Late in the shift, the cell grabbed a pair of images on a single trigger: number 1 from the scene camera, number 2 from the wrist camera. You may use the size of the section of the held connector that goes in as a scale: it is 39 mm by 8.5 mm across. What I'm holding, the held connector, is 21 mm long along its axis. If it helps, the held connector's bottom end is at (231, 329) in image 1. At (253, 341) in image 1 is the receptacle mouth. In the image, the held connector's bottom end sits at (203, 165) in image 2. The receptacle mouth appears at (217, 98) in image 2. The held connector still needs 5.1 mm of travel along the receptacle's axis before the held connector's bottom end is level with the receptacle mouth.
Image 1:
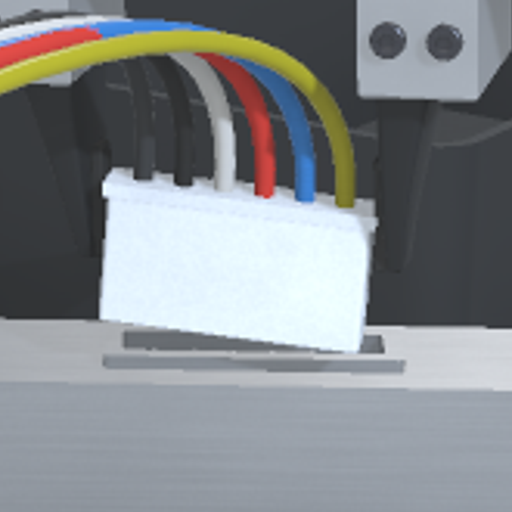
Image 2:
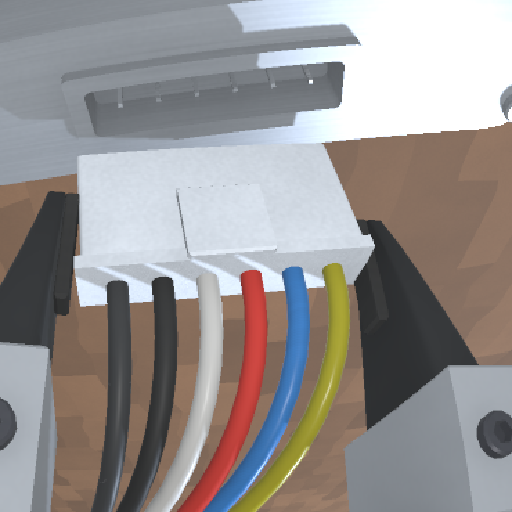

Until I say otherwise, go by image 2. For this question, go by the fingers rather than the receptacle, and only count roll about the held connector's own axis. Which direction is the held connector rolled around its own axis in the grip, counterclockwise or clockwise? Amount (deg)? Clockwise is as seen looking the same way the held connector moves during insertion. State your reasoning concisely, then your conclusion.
Across its leading end, its midline runs from (78, 174) to (318, 160)
Square in the fingers, that would run from (78, 165) to (315, 169)
So it's rolled about 6° counterclockwise
=> 6° counterclockwise
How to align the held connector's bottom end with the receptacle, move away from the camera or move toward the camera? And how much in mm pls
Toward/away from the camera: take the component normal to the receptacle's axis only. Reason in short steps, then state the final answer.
Image 2: leading end at (203, 165), receptacle at (217, 98)
Image 1: leading end at (231, 329), receptacle at (253, 341)
Let g be the gap along the axis, d the offset away from image 2's camera, and s the offset to the right in image 2
s ≈ -4.2 mm
In image 2 it looks 9.9 mm out along the axis: 0.63 g + 0.78 d + 0.03 s = 9.9
In image 1 it looks 1.8 mm out along the axis: 0.95 g - 0.32 d + 0.03 s = 1.8
Solving: g = 5.0 mm, d = 8.8 mm
=> 8.8 mm toward
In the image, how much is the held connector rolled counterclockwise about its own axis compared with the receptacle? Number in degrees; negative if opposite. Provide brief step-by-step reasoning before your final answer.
Across its leading end, its midline runs from (78, 174) to (318, 160)
Matched to the receptacle, that would run from (82, 188) to (321, 146)
So it's rolled about 9° clockwise
=> -9
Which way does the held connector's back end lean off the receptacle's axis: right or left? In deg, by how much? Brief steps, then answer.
Leading end at (203, 165)
20 mm back along its center line: (227, 269)
If it were straight, that would be at (217, 270)
The difference has a component of 9.5 px right
At about 7.36 px/mm, that's 9.5 / 7.36 = 1.3 mm
Its back end leans asin(1.3 / 20) = 4° that way, so its leading end points left
=> 4° right
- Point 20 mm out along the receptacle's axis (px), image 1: (257, 216)
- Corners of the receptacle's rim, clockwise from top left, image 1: (123, 329), (381, 334), (385, 354), (122, 349)
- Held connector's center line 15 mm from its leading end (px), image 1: (240, 233)
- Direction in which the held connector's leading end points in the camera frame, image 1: [-0.10, 0.94, 0.33]
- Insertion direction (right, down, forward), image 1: [-0.04, 0.94, 0.34]
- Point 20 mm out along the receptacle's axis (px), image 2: (237, 195)
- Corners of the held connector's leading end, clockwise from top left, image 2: (76, 154), (324, 141), (313, 178), (80, 192)
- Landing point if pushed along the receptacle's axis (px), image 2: (199, 144)
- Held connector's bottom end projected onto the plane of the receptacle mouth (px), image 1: (230, 361)
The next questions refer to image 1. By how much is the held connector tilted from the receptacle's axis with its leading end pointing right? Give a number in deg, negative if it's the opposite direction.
-4
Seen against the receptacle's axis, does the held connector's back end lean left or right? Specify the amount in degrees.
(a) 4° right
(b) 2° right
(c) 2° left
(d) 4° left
a
